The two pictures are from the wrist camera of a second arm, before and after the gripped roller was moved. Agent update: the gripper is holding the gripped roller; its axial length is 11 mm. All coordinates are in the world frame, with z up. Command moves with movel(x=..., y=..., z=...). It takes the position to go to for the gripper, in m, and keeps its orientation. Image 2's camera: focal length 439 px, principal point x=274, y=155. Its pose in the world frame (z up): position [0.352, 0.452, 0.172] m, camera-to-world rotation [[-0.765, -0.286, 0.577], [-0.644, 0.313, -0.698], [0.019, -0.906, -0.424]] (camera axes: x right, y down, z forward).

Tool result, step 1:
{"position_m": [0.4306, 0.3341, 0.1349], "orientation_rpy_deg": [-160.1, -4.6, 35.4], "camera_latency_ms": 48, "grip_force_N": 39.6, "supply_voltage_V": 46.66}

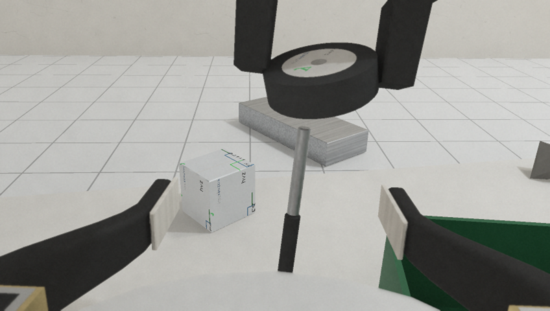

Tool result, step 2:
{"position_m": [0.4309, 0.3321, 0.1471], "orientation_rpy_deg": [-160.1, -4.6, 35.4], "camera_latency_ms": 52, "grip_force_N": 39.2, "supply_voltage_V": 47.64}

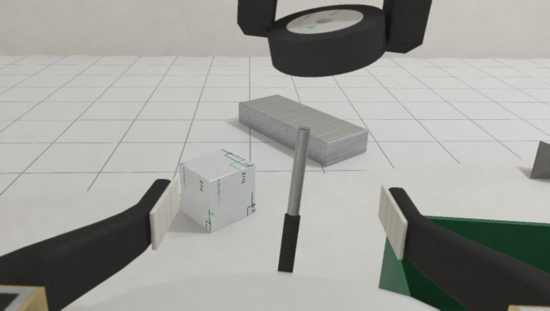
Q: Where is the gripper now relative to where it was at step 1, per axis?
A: [0.0003, -0.0020, 0.0122]
